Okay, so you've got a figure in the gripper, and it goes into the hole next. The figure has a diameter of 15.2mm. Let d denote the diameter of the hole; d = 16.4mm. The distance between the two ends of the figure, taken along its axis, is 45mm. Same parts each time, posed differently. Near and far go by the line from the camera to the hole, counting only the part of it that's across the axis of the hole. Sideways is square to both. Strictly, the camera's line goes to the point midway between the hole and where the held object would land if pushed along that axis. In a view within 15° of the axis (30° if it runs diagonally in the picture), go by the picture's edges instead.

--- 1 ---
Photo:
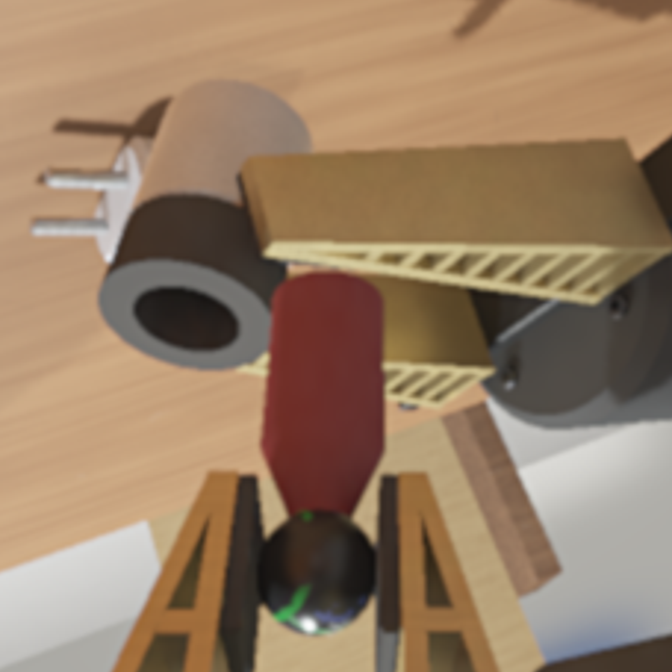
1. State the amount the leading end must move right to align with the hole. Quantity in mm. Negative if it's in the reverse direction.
-19.0
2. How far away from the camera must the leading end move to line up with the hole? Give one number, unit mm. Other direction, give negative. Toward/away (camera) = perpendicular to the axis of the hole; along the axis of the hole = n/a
19.6
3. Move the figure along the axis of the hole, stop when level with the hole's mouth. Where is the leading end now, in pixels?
(335, 270)

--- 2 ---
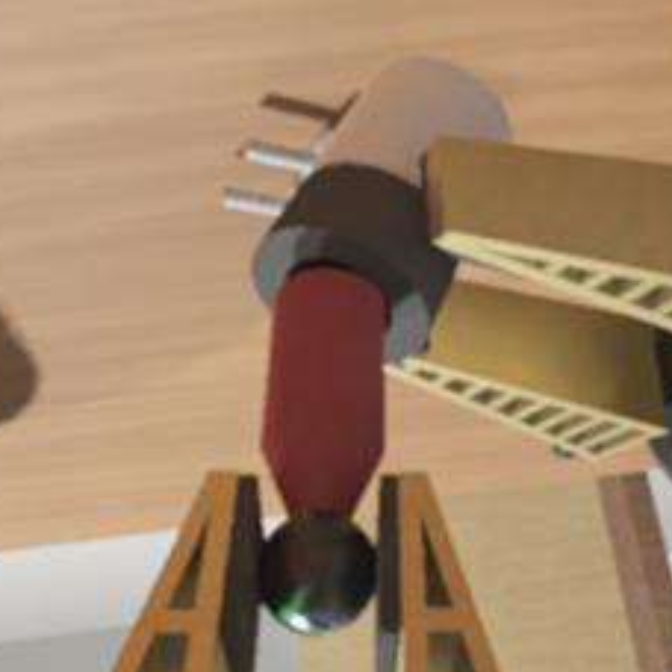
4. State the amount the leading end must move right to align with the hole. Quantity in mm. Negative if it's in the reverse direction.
0.9
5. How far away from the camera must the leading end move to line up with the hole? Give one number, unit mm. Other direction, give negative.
2.3
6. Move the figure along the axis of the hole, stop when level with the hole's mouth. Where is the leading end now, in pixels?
(337, 289)

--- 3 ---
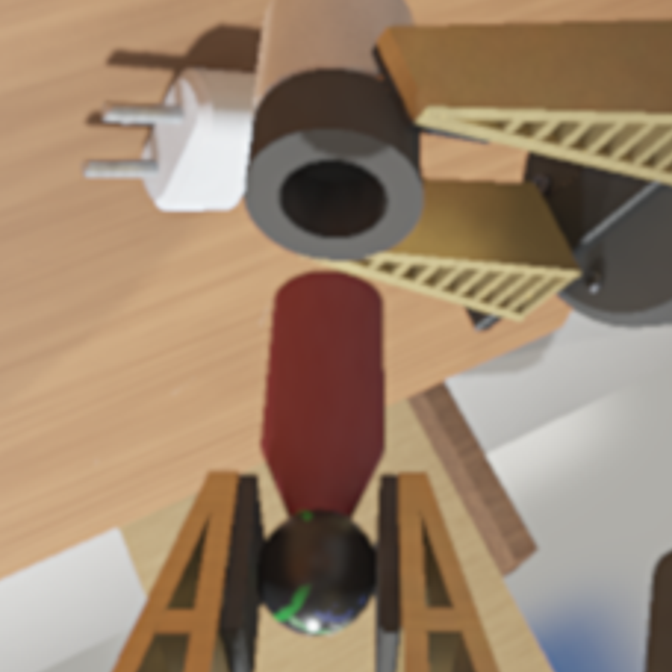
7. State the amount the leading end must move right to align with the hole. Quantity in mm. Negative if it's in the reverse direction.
0.0
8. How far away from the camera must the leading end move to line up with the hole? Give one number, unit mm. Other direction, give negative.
0.0
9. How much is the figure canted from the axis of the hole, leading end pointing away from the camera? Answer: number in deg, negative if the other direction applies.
0
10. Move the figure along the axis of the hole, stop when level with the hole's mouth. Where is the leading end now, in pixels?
(333, 201)

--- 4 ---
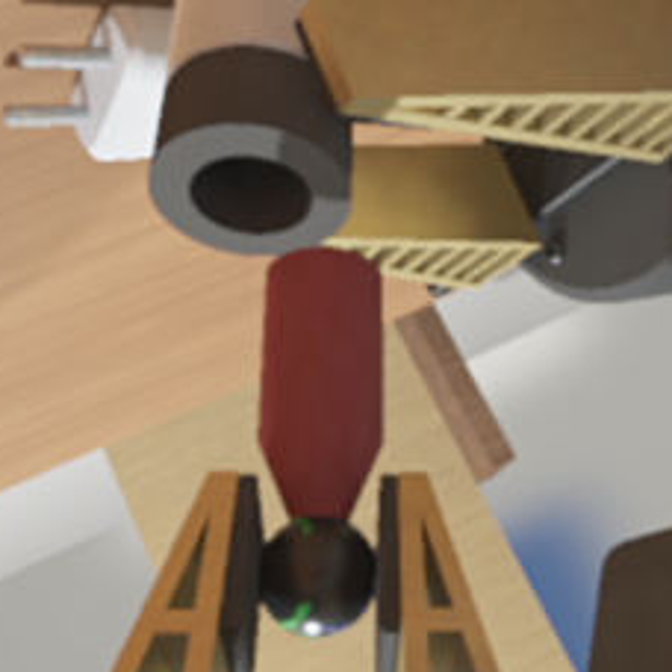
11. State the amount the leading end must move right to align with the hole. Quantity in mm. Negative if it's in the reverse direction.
-10.1
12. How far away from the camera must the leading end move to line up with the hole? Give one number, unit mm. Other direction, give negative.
-0.2
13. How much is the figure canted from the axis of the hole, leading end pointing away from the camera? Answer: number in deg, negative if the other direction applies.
-6
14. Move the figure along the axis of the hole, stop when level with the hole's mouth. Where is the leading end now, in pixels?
(327, 205)

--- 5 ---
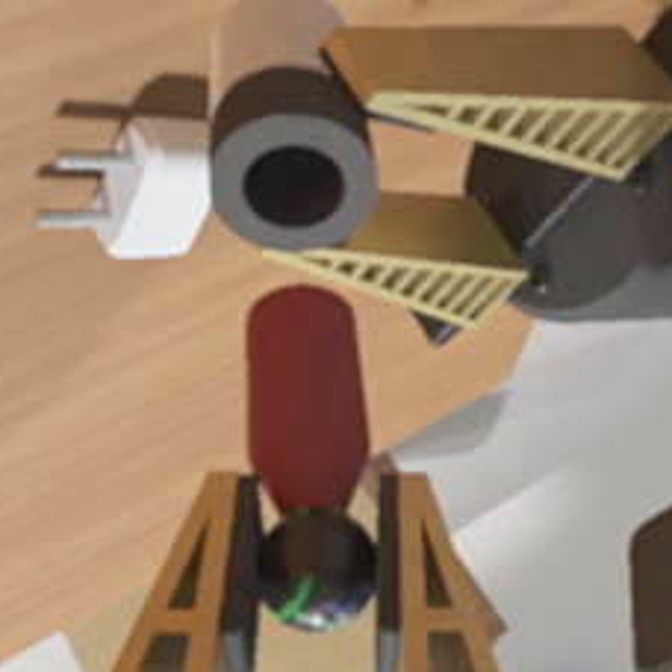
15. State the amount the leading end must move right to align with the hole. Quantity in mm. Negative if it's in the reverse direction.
0.4
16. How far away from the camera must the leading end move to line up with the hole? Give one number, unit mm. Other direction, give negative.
-1.8
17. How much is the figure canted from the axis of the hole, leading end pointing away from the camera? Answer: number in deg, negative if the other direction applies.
0
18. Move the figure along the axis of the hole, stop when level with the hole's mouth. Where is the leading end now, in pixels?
(292, 197)

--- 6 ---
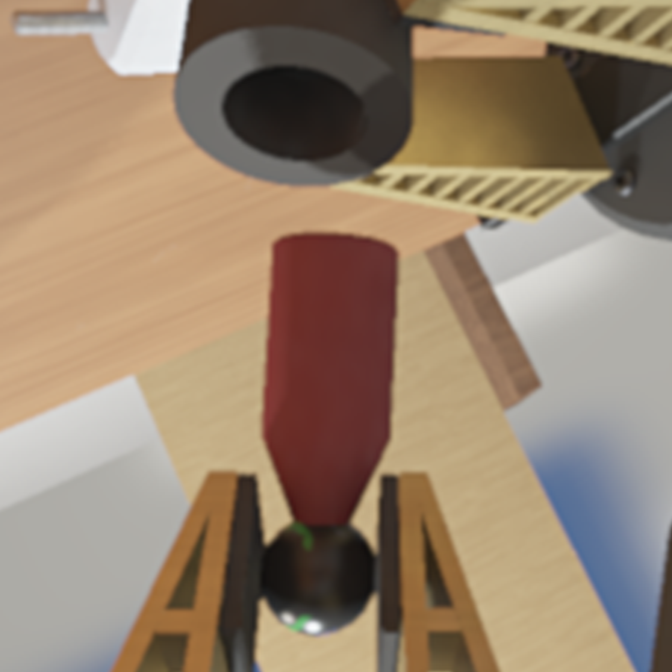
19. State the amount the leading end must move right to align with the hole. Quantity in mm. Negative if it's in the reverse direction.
-5.6
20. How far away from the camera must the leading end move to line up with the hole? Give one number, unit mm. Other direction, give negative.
-9.5
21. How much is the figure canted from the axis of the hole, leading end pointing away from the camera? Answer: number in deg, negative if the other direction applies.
-19
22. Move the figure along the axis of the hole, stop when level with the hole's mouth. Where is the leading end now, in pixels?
(339, 172)

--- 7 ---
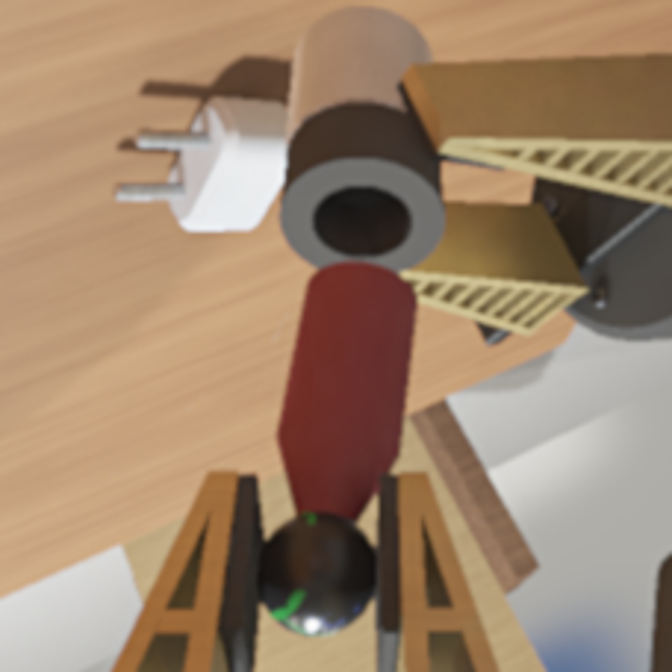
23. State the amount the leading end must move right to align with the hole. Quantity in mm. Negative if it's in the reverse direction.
-0.2
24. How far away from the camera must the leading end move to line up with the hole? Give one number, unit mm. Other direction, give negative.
11.9
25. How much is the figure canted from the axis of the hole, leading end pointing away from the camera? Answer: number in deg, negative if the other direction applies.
-6
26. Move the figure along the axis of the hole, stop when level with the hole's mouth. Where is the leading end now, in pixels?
(364, 166)
